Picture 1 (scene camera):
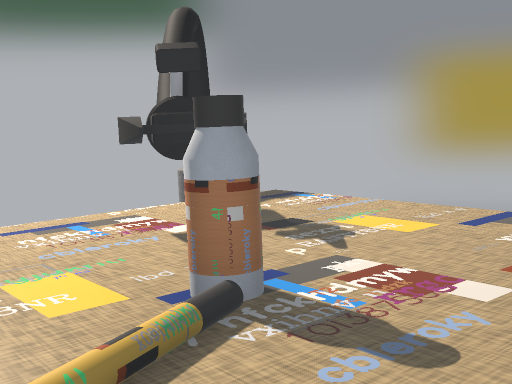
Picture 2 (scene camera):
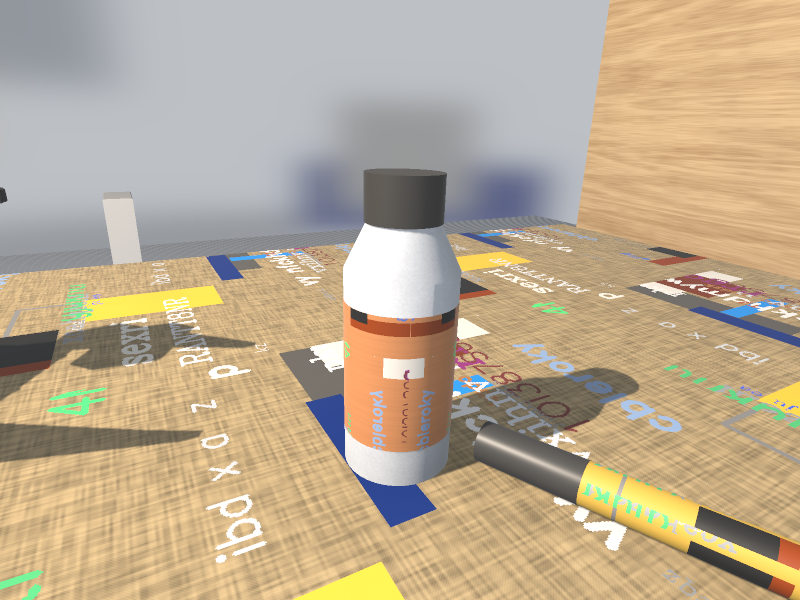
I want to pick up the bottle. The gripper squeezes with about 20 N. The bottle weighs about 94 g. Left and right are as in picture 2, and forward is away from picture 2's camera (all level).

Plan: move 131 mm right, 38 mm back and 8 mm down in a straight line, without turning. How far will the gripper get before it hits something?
All the way
